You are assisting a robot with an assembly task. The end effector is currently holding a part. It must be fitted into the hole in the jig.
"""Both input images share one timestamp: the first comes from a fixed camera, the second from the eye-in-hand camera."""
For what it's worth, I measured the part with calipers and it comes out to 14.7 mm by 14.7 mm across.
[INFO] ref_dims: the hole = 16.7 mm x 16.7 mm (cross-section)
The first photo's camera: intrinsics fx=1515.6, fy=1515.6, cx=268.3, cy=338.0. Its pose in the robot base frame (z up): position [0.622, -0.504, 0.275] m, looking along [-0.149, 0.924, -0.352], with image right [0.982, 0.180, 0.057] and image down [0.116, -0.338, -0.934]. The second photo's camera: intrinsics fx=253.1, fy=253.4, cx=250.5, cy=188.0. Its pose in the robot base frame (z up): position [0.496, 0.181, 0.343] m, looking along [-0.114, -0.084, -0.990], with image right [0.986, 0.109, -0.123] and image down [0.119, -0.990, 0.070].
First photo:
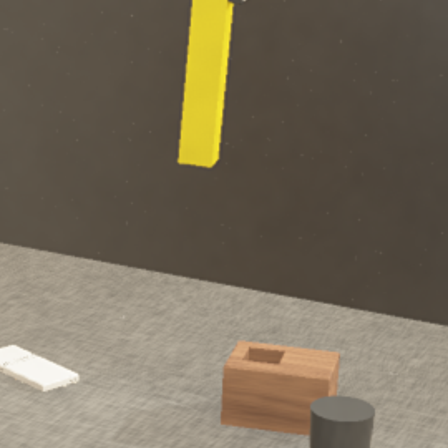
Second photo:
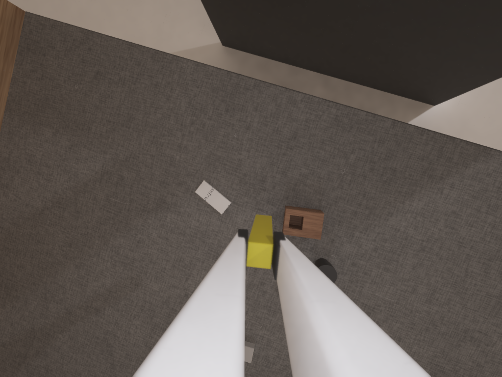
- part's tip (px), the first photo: [198, 161]
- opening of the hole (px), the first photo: [263, 355]
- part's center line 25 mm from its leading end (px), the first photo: [203, 105]
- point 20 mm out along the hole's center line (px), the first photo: [266, 313]
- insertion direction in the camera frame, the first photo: [-0.06, 0.93, 0.35]
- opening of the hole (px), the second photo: [296, 222]
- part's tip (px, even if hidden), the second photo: [263, 222]
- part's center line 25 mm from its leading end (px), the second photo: [262, 229]
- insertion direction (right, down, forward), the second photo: [0.12, -0.07, 0.99]
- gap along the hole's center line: 83 mm
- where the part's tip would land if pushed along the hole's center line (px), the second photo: [268, 209]
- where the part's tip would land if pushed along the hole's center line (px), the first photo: [190, 337]
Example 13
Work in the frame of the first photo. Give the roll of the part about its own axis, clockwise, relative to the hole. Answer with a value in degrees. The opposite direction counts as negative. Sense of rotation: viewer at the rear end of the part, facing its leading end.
-1
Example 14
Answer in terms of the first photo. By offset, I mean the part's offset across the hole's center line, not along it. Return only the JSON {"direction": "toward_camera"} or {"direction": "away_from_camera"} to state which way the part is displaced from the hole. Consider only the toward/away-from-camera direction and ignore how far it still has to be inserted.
{"direction": "away_from_camera"}
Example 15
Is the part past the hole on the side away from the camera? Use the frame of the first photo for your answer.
Yes
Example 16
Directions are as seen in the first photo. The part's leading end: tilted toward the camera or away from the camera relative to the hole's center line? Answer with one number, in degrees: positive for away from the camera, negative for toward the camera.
1
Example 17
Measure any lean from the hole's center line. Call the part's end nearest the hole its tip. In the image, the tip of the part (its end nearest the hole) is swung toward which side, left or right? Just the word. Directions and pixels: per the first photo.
left
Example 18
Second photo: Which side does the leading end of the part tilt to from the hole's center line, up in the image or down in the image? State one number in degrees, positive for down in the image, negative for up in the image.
0
